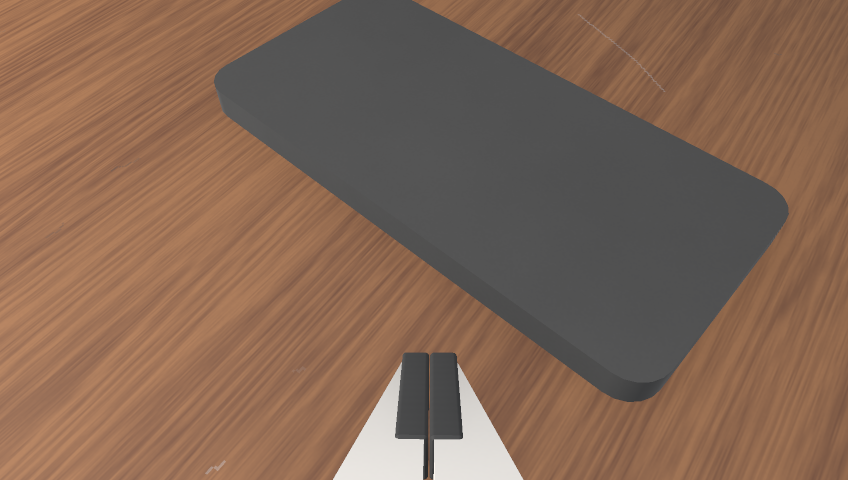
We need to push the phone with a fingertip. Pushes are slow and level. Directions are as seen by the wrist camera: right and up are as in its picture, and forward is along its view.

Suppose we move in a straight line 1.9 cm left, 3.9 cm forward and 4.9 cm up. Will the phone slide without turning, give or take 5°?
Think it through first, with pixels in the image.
The push goes from (429, 370) to (361, 165).
In the image, it goes mostly up.
The center of mass is at (474, 146).
The push's line passes left of the center of mass.
Pushing up, left of the center of mass, turns it clockwise.
Answer: No
